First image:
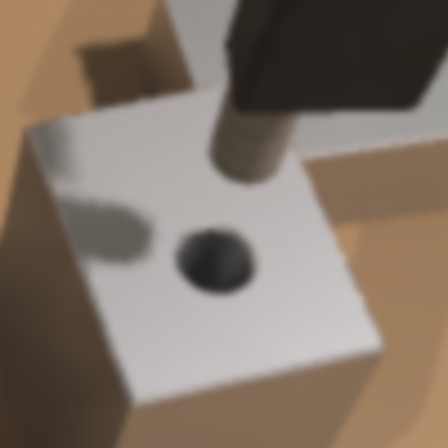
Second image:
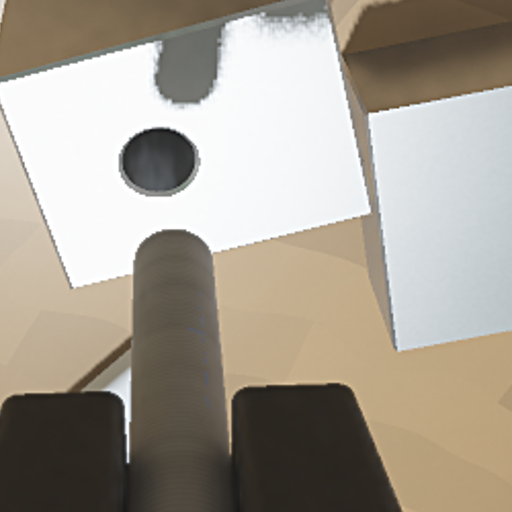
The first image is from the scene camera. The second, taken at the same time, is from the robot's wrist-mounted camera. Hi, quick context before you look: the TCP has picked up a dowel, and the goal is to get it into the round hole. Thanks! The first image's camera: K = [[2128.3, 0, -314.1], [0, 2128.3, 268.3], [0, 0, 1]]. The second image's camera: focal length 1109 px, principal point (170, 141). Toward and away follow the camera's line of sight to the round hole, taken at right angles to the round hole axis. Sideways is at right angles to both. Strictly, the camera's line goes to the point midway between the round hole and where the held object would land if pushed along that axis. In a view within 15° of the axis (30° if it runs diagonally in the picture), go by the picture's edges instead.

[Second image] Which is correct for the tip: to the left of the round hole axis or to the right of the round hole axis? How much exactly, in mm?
Right, 0.5 mm

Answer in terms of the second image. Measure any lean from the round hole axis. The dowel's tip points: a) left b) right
b

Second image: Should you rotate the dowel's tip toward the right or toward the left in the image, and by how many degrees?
Toward the left, 2°

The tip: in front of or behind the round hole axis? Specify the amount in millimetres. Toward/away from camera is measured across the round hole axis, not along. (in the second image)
In front, 0.9 mm

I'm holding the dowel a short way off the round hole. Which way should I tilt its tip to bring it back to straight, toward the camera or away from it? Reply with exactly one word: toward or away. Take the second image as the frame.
toward

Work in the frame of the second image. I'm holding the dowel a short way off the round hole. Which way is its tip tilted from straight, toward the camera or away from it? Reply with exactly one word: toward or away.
away
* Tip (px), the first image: (245, 152)
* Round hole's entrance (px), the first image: (215, 259)
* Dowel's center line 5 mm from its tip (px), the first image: (255, 124)
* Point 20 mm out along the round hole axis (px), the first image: (258, 151)
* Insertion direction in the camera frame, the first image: [0.02, 0.50, 0.86]
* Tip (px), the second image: (173, 262)
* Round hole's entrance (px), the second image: (159, 162)
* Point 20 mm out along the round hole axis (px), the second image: (168, 277)
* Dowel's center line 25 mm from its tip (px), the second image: (179, 462)
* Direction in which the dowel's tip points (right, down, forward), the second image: [-0.02, -0.45, 0.89]
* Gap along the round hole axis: 19.1 mm
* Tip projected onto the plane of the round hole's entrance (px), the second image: (163, 155)
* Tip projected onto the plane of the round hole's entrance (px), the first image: (206, 255)
